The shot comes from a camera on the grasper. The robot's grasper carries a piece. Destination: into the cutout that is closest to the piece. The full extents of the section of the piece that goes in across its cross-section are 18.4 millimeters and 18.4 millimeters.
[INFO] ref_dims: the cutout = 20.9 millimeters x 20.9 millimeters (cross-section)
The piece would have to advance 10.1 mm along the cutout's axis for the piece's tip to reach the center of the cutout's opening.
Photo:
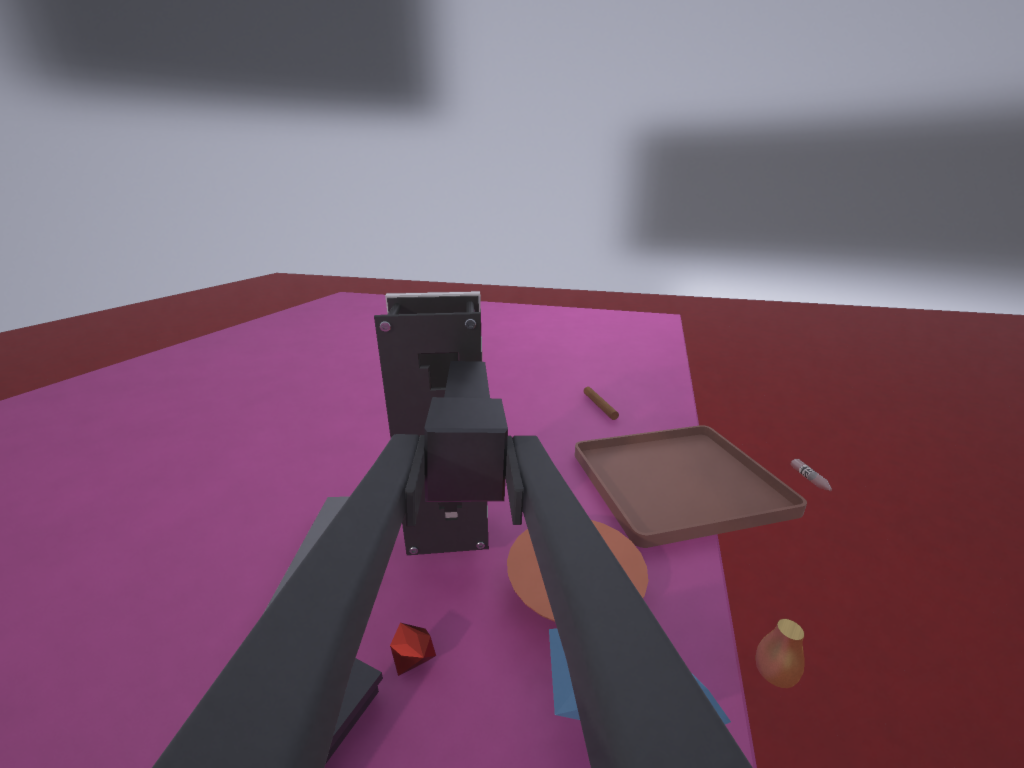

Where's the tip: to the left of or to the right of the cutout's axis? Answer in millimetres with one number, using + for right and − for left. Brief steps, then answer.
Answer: Tip at x=467, y=377, cutout at x=439, y=371
Gap along the axis ≈ 10.1 mm
Pushed straight in, it lands at x=467, y=370
Its miss has a component of 27.6 px right
Scale that way ≈ 1.81 px/mm
Offset = 27.6 / 1.81 = 15.2 mm
Answer: +15.2
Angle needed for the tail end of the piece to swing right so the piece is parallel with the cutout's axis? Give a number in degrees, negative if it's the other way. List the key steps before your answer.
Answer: Tip at x=467, y=377
50 mm back along its center line: x=467, y=408
If it were straight, that would be at x=467, y=421
The difference has a component of 2.0 px left
At about 2.31 px/mm, that's 2.0 / 2.31 = 0.9 mm
Its tail end leans asin(0.9 / 50) = 1° that way, so its tip points right
Answer: +1
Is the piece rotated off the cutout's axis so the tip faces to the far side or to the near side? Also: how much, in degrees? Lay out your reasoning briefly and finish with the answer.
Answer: Tip at x=467, y=377
50 mm back along its center line: x=467, y=408
If it were straight, that would be at x=467, y=421
The difference has a component of 12.5 px to the near side
At about 2.04 px/mm, that's 12.5 / 2.04 = 6.1 mm
Its tail end leans asin(6.1 / 50) = 7° that way, so its tip points to the far side
Answer: 7° to the far side
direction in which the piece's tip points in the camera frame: [-0.10, -0.29, 0.95]
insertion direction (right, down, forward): [-0.10, -0.41, 0.91]
